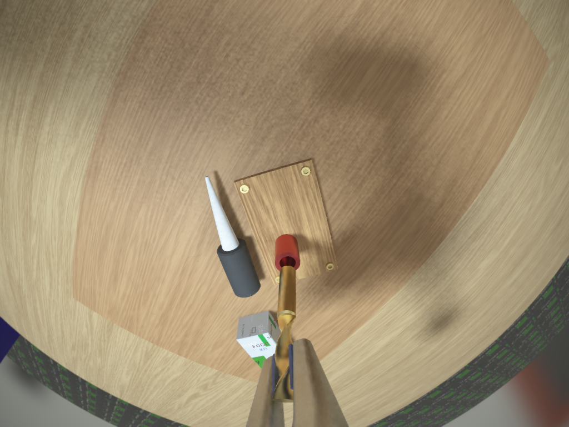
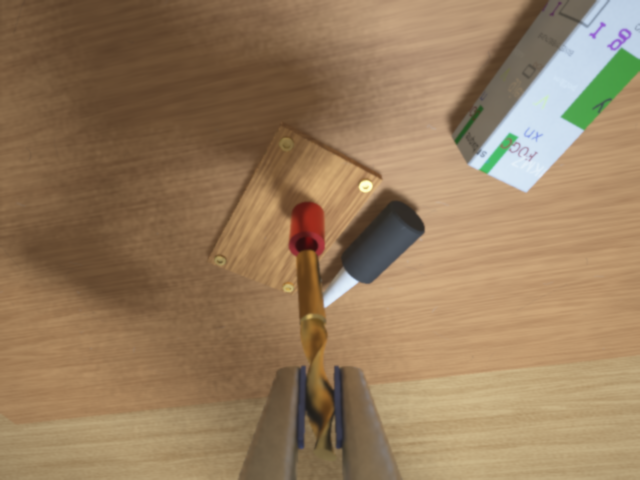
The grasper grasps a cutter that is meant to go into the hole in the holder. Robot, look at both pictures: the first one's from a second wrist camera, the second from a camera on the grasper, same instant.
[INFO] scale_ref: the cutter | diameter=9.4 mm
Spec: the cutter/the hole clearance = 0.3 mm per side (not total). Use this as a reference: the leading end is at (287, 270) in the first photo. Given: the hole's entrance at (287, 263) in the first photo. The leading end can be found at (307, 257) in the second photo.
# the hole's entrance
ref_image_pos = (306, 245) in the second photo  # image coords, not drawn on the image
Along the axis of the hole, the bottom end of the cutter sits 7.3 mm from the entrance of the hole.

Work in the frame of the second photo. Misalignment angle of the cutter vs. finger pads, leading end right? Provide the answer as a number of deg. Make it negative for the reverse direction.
-4.9
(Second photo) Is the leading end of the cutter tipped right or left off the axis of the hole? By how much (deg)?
left, 4.9 deg
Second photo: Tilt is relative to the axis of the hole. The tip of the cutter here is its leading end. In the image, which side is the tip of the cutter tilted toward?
Left
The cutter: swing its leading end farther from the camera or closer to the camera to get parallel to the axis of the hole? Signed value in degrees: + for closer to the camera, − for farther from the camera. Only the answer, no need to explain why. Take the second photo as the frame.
0.5
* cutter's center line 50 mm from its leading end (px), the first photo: (285, 342)
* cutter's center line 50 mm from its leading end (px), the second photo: (316, 361)
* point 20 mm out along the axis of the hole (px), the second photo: (305, 279)
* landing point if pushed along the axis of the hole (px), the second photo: (307, 246)
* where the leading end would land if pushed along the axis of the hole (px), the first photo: (287, 263)
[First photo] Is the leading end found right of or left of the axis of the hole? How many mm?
left, 0.2 mm
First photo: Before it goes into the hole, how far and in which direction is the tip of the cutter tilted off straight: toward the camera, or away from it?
3.5° toward the camera
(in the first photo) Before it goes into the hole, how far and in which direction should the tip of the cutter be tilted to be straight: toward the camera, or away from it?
3.5° away from the camera
